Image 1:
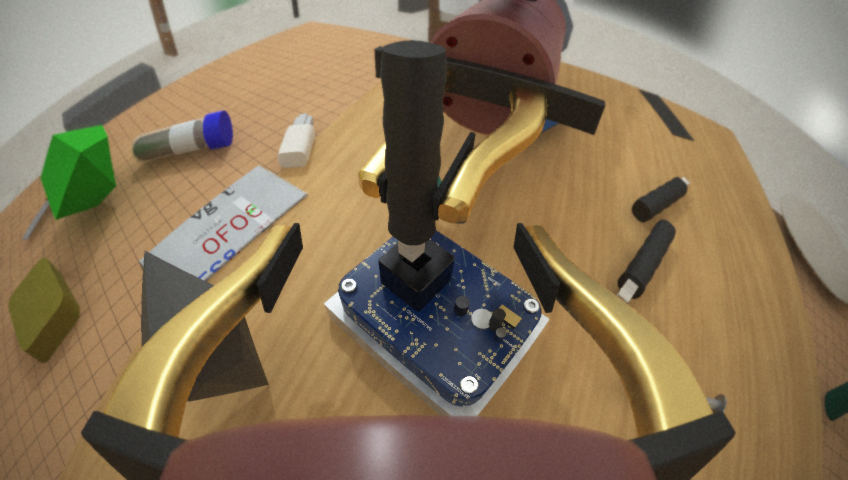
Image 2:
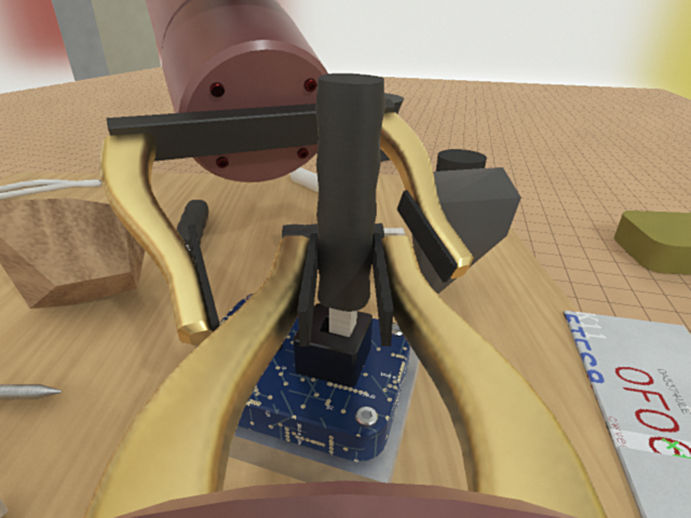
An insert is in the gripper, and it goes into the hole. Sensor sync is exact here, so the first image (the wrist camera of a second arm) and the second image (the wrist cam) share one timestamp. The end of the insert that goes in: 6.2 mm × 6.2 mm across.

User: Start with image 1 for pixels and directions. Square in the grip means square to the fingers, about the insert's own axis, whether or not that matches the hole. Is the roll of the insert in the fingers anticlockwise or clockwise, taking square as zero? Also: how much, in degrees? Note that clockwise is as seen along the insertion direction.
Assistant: clockwise, 18.3°
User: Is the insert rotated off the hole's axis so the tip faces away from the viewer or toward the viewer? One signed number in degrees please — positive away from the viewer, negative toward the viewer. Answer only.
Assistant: -2.5
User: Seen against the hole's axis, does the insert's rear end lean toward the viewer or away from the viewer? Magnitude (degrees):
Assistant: away, 2.5°
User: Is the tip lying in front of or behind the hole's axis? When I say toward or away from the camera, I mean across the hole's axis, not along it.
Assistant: behind
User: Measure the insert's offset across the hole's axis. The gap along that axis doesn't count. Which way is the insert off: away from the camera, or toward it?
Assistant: away
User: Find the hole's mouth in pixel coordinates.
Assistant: (416, 258)
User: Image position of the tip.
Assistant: (411, 252)
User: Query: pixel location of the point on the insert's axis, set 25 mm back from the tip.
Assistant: (412, 195)
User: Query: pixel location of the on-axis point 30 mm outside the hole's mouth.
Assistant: (418, 191)
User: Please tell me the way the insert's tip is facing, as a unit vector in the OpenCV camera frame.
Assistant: [0.00, 0.66, 0.75]
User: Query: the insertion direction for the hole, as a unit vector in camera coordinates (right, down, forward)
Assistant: [0.00, 0.63, 0.78]
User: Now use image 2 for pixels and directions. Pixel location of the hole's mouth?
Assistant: (334, 325)
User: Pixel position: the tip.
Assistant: (342, 327)
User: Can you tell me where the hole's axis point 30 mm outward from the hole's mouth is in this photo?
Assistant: (334, 234)
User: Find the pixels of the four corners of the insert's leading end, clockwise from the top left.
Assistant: (336, 318), (356, 323), (349, 337), (329, 332)
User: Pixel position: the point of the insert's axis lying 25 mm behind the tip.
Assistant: (345, 254)
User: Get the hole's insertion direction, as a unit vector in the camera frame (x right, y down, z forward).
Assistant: [-0.01, 0.86, 0.50]
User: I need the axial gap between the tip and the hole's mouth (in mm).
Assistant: 0.3 mm
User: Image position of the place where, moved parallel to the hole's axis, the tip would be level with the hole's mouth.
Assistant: (342, 328)
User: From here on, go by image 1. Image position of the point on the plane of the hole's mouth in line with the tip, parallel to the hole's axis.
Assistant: (411, 253)
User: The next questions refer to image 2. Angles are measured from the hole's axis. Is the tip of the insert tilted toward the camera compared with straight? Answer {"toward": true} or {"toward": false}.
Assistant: {"toward": false}
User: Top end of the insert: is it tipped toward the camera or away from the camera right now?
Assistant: toward
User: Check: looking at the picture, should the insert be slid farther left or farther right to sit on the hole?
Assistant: Farther left
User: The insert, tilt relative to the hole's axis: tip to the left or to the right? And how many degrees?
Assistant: left, 1.0°
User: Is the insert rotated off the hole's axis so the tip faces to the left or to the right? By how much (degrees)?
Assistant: left, 1.0°
